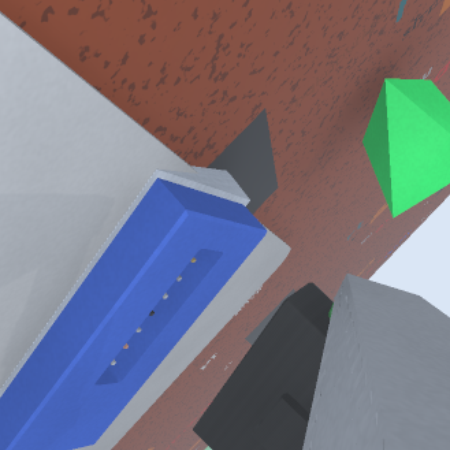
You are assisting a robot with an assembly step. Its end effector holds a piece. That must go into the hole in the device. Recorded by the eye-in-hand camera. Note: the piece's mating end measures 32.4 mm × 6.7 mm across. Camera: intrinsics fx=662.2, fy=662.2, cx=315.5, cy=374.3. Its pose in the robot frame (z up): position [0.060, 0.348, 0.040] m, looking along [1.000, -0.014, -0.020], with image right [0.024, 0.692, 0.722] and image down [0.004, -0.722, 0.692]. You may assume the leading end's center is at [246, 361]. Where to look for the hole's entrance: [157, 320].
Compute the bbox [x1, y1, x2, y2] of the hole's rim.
[93, 248, 224, 385]

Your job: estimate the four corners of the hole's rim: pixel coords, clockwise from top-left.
[200, 248], [224, 252], [120, 382], [93, 385]

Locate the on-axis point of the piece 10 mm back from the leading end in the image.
[296, 411]

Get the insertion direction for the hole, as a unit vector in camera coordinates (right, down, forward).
[-0.64, -0.73, 0.23]

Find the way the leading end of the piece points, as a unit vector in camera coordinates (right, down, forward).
[-0.72, -0.69, 0.06]

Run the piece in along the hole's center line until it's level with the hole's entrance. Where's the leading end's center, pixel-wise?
[153, 254]

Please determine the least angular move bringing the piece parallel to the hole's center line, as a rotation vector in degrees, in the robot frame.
[4, -10, 0]

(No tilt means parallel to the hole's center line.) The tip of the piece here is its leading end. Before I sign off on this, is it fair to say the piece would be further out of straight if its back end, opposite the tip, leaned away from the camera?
Yes

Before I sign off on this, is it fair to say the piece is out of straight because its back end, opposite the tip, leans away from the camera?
Yes

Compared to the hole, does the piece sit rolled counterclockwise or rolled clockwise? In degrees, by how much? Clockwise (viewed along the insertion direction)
23 degrees counterclockwise

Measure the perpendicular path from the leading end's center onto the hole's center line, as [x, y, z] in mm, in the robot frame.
[16.9, -8.8, 3.0]

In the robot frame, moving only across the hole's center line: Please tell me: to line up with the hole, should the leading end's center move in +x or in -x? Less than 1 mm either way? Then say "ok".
+x

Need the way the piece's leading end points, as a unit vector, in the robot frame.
[0.04, 0.00, -1.00]

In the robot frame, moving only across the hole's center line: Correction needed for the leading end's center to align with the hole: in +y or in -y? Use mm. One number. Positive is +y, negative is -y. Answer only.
-8.8

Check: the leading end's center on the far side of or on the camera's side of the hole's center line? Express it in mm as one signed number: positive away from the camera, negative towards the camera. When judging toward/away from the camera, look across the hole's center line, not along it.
-18.2

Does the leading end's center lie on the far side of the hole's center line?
No

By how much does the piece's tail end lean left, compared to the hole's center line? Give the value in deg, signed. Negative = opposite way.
-5
